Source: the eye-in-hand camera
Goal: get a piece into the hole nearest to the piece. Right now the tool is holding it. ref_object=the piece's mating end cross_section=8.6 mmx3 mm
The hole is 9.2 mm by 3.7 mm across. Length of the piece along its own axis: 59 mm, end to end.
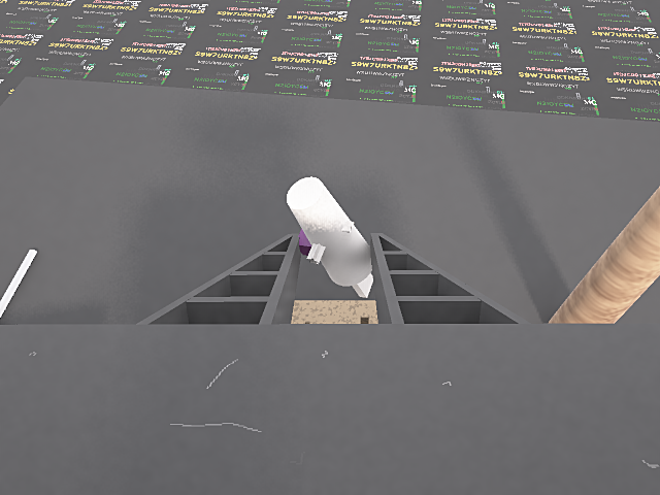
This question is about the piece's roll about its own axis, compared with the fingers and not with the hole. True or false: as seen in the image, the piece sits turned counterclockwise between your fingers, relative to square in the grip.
False
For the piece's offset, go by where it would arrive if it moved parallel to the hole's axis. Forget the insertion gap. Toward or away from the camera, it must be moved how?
Toward the camera
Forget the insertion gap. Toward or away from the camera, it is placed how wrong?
Too far away from the camera
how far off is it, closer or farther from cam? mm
farther, 4.8 mm
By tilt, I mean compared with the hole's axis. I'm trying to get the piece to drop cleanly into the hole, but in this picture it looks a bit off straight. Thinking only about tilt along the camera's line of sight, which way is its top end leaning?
Toward the camera
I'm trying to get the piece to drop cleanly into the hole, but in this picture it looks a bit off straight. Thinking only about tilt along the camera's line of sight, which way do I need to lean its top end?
Away from the camera
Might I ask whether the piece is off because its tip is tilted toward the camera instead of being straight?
No
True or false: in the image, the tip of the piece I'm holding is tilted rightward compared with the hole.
True
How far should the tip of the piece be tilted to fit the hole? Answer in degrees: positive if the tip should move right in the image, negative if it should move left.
-20°
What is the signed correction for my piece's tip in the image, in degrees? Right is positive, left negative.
-20°
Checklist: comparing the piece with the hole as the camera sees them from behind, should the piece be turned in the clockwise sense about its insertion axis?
No
